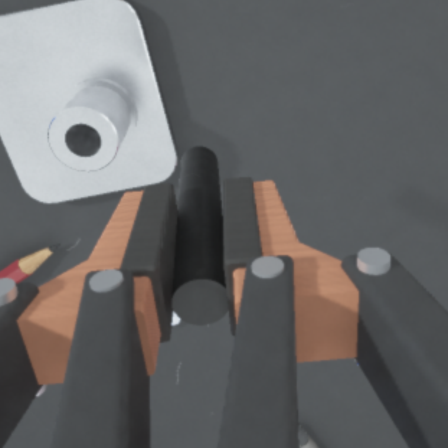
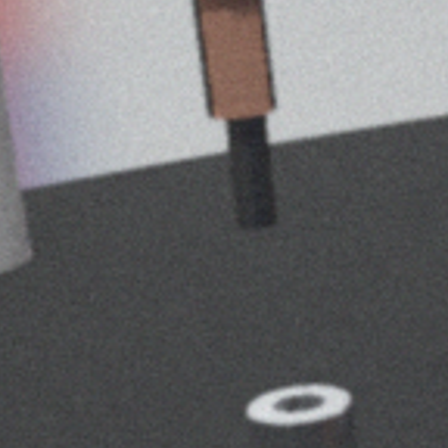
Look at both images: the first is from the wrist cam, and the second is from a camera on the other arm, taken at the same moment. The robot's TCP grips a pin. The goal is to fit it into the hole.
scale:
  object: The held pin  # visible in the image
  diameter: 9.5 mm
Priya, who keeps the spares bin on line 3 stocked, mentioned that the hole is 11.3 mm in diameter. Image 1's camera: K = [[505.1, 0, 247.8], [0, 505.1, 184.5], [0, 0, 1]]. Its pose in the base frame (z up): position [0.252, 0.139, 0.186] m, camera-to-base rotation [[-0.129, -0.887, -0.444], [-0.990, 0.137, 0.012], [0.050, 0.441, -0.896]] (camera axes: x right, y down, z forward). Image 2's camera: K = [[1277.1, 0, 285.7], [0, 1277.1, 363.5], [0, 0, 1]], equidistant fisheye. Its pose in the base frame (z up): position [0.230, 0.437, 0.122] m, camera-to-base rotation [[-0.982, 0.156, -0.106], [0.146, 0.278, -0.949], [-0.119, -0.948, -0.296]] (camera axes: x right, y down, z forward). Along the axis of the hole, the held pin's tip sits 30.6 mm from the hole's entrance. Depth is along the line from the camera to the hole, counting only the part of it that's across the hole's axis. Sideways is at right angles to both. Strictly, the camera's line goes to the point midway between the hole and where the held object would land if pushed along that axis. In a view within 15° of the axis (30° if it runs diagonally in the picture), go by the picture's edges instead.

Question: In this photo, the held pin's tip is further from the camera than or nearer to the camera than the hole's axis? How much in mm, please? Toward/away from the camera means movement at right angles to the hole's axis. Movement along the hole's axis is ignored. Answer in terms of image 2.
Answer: 37.5 mm further
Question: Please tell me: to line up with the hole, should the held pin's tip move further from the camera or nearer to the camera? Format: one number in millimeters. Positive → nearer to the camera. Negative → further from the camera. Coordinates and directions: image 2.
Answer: 37.5
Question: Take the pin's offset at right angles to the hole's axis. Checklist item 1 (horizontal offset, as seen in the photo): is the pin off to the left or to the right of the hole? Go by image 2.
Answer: Left
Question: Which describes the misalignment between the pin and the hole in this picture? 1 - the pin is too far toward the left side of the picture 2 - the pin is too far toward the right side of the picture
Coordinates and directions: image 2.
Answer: 1
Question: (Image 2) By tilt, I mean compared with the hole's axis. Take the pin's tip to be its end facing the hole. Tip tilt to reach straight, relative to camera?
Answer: 2° away from the camera.
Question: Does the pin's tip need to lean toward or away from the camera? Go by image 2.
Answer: It needs to lean away from the camera.
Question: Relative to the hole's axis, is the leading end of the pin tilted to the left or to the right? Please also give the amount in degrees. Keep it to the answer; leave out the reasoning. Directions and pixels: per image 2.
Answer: 1 degree left
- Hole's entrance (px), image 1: [83, 140]
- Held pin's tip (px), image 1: [199, 163]
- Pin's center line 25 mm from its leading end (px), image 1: [200, 212]
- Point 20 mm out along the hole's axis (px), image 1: [65, 166]
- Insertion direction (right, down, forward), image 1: [-0.05, -0.44, 0.90]
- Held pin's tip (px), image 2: [257, 225]
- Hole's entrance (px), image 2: [299, 403]
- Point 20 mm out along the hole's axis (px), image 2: [287, 309]
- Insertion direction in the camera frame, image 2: [0.12, 0.95, 0.30]
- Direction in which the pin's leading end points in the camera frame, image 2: [0.10, 0.96, 0.26]
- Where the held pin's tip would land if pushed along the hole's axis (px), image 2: [273, 353]
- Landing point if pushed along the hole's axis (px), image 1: [203, 123]
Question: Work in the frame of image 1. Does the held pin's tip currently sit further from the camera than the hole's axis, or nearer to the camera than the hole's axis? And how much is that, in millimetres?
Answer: 20.2 mm nearer
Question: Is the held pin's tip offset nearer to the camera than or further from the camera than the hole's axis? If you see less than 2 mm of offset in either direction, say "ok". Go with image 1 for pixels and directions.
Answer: Nearer
